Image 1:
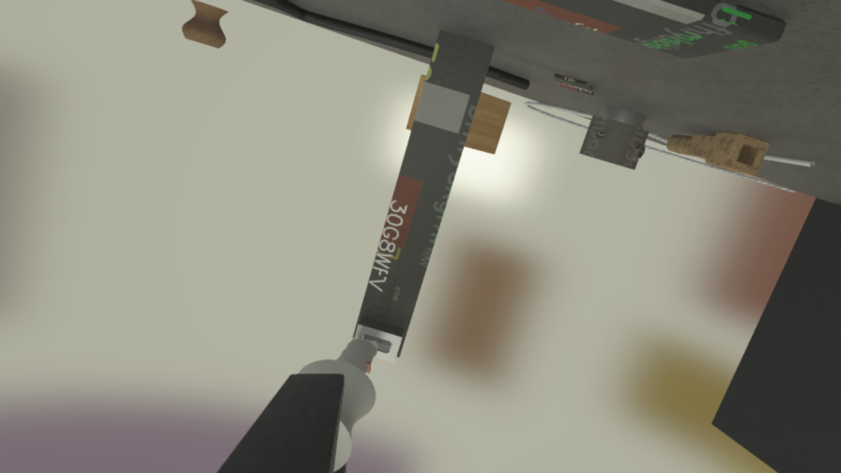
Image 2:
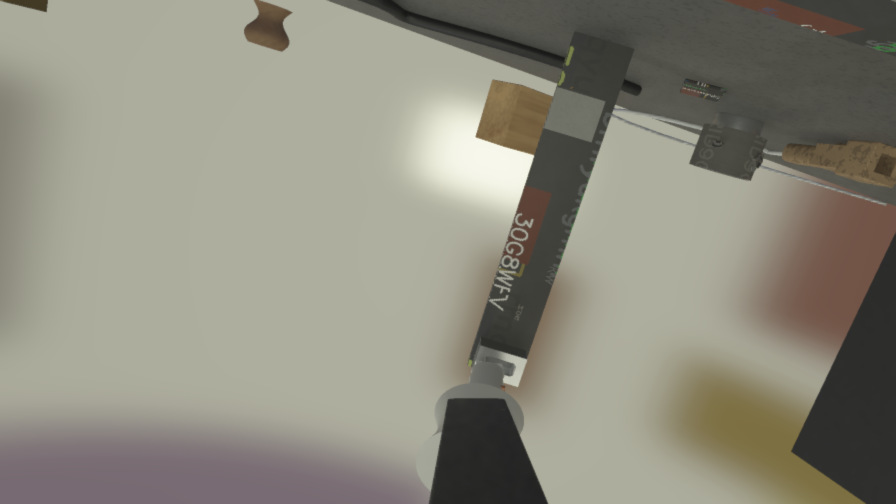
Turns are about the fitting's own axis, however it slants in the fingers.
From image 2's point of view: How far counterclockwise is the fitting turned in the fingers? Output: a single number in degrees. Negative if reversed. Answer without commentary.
-4
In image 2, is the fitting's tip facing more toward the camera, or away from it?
away
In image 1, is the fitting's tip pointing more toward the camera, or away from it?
away
